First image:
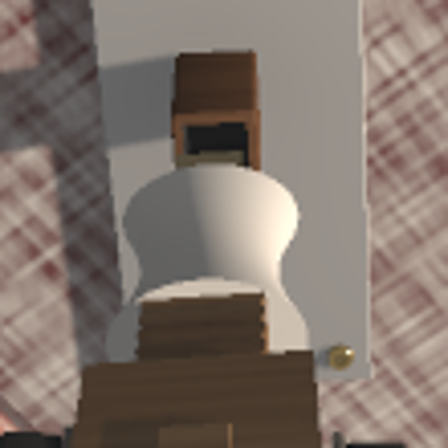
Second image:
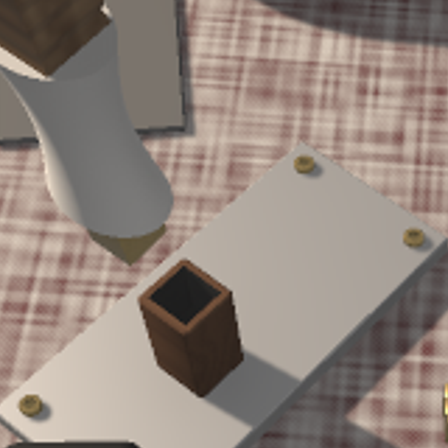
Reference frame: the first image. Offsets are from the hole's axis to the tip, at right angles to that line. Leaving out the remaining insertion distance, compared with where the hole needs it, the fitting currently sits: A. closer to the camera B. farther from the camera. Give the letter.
A
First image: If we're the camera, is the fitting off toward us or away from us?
toward us
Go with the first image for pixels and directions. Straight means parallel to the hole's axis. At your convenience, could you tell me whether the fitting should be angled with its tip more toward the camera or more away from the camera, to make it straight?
Toward
